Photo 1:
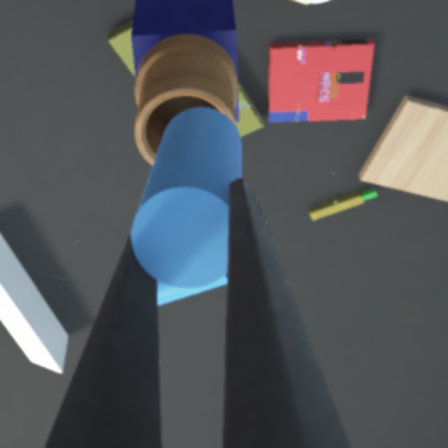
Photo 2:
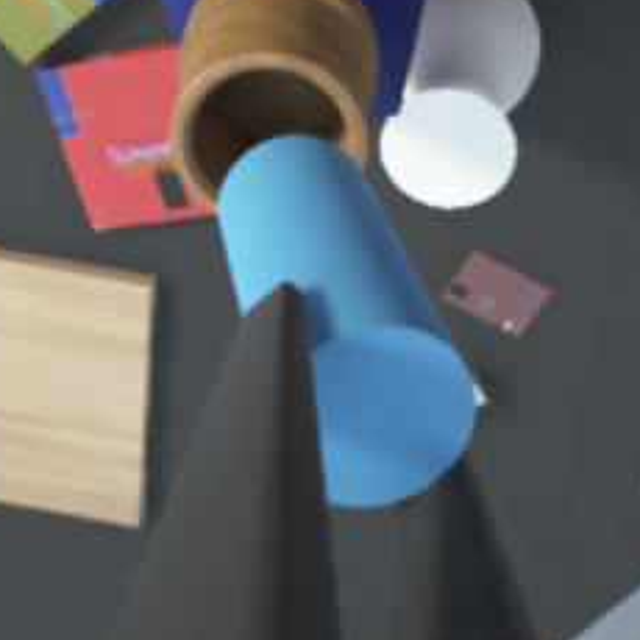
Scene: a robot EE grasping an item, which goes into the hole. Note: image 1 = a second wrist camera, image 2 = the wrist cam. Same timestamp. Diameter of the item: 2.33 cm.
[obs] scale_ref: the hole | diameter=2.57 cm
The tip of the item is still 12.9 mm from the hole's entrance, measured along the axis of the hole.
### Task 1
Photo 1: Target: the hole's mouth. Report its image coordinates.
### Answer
(186,134)
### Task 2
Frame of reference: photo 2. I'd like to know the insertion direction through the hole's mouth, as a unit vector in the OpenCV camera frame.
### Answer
[0.00, -0.44, 0.90]
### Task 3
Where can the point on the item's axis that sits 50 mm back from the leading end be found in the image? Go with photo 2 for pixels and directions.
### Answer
(357,371)
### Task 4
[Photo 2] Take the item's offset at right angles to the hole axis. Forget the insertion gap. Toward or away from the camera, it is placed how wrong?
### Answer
Too far away from the camera
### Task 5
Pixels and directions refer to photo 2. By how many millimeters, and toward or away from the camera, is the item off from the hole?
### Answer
3 mm away from the camera.
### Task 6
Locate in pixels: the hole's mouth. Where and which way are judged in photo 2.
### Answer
(269,144)
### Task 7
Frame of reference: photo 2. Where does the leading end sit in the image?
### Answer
(294,205)
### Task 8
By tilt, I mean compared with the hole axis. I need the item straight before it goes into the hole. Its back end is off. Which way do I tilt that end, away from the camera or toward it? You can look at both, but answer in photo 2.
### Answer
Away from the camera.
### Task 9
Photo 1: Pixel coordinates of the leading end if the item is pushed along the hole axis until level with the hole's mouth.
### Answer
(201,123)
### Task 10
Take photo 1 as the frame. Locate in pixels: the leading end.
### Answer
(201,145)
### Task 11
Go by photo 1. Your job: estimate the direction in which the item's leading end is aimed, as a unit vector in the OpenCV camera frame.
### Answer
[0.07, -0.24, 0.97]
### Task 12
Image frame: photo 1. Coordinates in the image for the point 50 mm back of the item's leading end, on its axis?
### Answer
(189,217)
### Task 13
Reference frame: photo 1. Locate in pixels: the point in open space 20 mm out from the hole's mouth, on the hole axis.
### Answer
(185,169)
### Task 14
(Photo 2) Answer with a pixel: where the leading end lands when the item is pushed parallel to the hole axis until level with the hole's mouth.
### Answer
(297,166)
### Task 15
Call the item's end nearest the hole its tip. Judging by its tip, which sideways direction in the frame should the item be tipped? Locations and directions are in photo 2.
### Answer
Right
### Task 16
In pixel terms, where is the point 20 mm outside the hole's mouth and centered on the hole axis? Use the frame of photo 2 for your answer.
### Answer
(261,206)
